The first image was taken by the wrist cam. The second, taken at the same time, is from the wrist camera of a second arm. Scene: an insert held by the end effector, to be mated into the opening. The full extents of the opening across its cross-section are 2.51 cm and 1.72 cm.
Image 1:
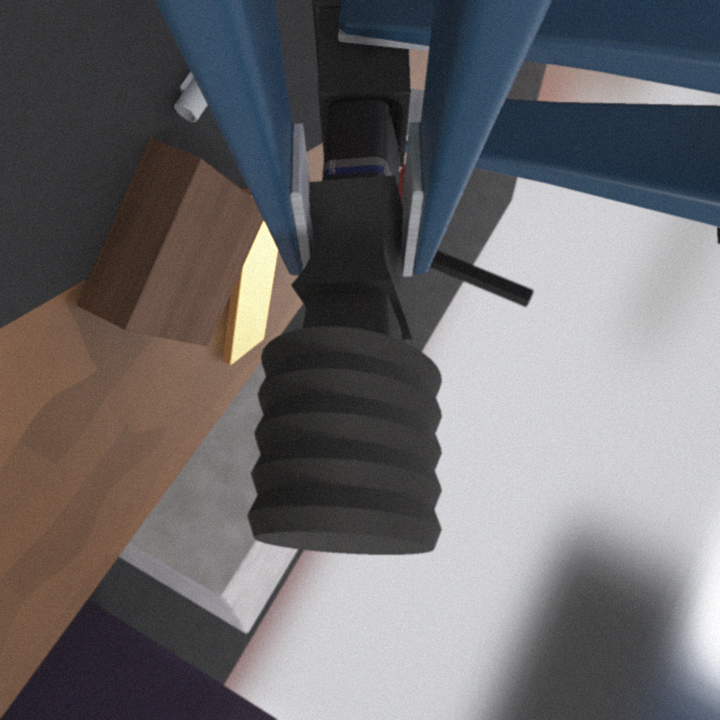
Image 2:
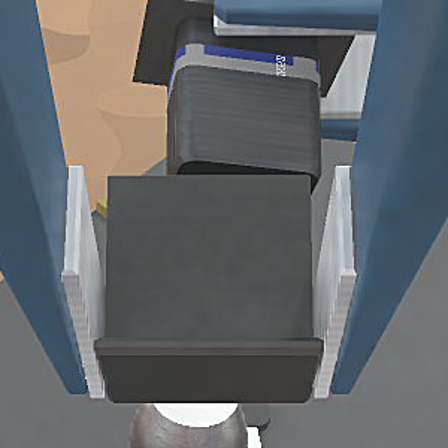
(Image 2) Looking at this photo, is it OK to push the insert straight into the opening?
No. Swing the insert's back end 3° to the near side, pivoting on its leading end. Turn it 11° clockwise, as seen from its back end. Shift the insert 5 mm left. Then slide it straight in.
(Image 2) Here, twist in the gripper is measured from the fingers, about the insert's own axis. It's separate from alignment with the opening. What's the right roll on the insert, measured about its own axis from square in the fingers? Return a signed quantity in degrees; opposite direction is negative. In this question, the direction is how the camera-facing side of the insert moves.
+11
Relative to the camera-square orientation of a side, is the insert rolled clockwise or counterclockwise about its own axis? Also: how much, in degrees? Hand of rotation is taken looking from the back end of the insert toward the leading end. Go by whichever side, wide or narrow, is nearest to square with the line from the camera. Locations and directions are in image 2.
counterclockwise, 13°
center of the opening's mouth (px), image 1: [364, 134]
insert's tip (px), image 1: [364, 131]
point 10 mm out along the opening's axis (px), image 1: [364, 169]
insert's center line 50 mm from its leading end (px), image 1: [356, 330]
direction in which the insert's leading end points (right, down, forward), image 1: [0.04, -0.95, 0.32]
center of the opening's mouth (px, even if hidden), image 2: [209, 208]
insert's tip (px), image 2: [242, 190]
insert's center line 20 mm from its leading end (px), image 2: [242, 73]
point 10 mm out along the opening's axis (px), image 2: [209, 147]
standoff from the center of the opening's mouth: 3 mm
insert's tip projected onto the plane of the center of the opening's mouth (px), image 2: [242, 208]
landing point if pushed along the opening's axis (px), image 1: [364, 120]
